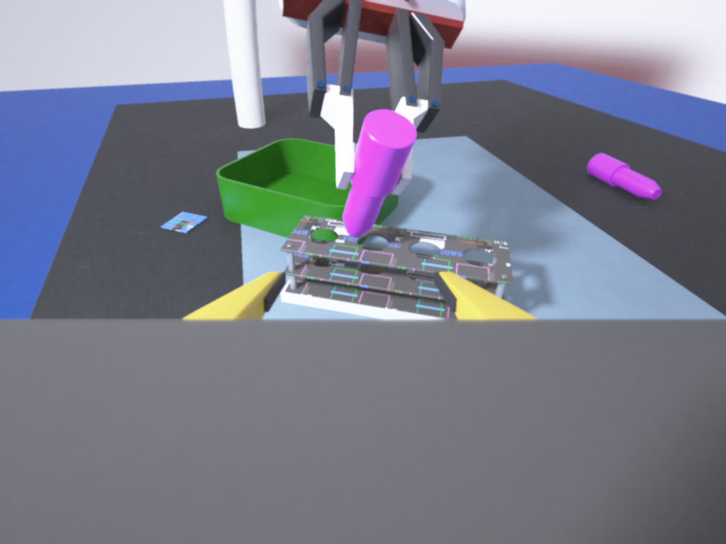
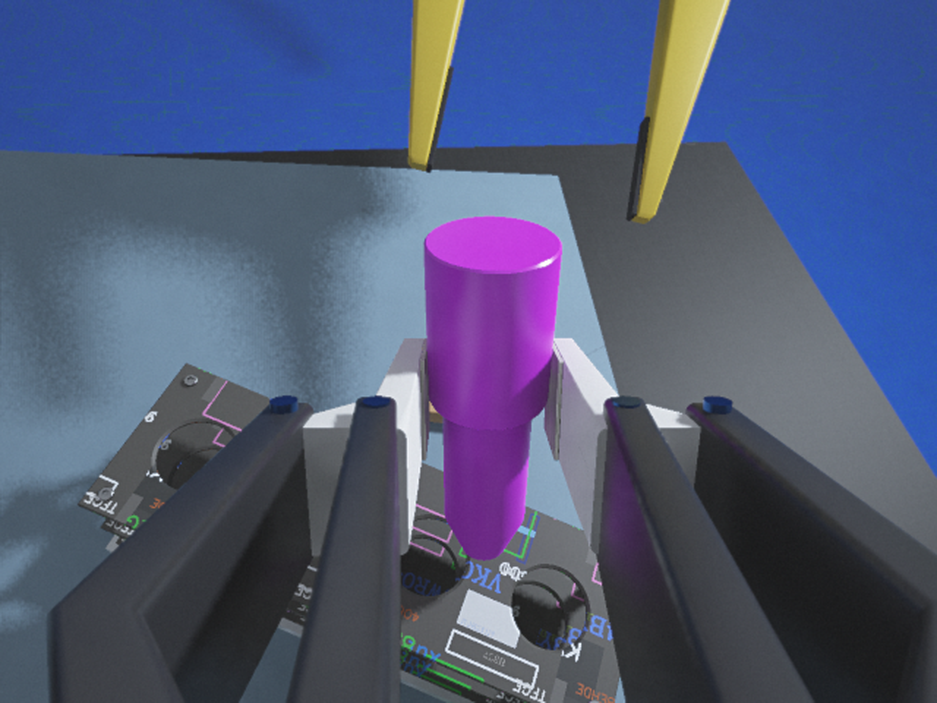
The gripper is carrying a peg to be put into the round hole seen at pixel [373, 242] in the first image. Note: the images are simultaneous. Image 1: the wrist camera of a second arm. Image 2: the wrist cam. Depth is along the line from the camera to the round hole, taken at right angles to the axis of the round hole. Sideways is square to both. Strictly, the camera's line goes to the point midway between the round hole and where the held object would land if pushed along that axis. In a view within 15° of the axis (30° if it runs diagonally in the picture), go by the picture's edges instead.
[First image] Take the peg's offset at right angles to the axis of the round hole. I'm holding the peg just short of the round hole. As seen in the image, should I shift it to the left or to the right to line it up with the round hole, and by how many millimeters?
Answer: To the right, 13.8 mm

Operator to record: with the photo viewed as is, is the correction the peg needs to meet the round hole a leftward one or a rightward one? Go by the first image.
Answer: Rightward

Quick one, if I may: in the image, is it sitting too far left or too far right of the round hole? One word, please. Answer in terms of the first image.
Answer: left

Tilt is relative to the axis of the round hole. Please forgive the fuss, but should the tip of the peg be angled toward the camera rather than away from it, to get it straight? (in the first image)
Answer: Yes

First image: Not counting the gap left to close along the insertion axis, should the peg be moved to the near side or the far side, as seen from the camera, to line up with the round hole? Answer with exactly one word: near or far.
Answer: far

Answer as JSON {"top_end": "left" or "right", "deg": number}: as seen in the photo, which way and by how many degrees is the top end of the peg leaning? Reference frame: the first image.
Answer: {"top_end": "right", "deg": 11.9}

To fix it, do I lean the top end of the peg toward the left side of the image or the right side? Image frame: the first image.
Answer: Left side
